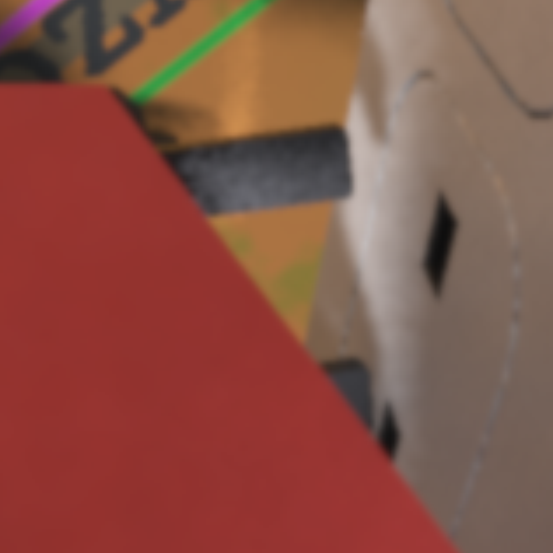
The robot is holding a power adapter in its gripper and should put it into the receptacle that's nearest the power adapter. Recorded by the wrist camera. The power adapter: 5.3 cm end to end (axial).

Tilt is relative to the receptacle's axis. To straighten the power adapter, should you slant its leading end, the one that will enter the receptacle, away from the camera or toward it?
away
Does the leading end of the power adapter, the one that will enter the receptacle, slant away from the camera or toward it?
toward
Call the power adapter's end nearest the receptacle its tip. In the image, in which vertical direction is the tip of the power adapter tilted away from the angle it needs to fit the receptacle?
Up
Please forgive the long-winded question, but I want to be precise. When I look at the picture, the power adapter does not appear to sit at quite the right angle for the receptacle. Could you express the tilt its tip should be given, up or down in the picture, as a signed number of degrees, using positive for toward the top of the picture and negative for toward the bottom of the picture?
-9°
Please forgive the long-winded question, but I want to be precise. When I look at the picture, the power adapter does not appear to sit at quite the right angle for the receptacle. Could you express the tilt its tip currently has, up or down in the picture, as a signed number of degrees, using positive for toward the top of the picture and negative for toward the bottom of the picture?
+9°
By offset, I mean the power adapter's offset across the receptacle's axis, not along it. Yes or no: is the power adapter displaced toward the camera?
No
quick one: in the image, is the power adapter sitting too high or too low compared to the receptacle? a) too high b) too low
a
